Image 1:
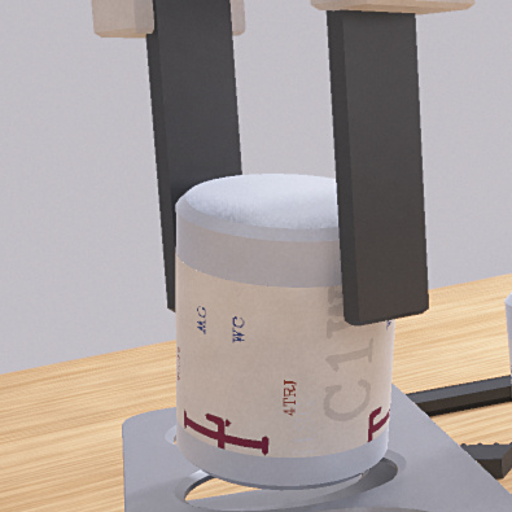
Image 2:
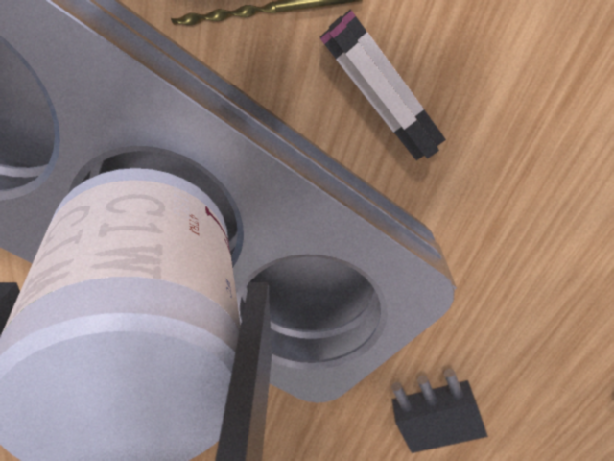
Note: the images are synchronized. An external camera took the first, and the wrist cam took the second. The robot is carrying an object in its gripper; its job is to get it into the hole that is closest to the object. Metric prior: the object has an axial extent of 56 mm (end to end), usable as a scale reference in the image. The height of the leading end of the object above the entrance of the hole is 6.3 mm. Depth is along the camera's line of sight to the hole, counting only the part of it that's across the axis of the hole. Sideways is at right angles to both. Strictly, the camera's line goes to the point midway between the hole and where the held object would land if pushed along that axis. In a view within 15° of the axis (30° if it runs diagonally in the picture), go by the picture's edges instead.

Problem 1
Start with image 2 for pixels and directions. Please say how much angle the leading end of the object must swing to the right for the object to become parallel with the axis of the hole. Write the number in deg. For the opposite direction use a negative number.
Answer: 13

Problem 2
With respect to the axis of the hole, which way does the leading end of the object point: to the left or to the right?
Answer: Left

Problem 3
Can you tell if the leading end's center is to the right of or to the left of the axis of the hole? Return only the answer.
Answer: Left

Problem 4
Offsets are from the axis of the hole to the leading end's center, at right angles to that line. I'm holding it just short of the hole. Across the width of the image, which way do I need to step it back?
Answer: To the right.

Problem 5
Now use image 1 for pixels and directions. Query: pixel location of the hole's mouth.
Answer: (291, 475)

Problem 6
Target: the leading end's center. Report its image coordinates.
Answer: (282, 447)

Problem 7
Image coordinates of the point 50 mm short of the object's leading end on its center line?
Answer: (289, 228)

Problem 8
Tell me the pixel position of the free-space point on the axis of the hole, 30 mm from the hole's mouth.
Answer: (274, 342)

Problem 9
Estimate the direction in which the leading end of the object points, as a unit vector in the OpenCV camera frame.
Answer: [-0.07, 0.92, 0.38]

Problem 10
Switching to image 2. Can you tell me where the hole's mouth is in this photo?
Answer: (156, 228)

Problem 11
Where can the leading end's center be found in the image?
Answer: (144, 239)

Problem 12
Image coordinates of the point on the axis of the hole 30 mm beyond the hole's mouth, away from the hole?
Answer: (118, 295)

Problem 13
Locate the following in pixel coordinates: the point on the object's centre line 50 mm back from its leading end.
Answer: (126, 386)

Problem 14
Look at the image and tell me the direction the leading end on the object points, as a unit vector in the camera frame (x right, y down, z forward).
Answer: [-0.22, -0.55, 0.81]

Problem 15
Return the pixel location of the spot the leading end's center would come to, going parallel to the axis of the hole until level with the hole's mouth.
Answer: (151, 227)

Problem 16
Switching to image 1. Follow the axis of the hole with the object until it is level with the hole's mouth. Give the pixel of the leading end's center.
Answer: (286, 474)

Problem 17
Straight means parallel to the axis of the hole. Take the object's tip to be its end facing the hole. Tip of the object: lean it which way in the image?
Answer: Right

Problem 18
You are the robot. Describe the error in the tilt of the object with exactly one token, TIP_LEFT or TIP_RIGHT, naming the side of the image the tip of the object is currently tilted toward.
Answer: TIP_LEFT

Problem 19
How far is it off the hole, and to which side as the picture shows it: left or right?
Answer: 1.0 mm to the left

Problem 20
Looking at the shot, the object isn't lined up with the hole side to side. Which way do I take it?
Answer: Right
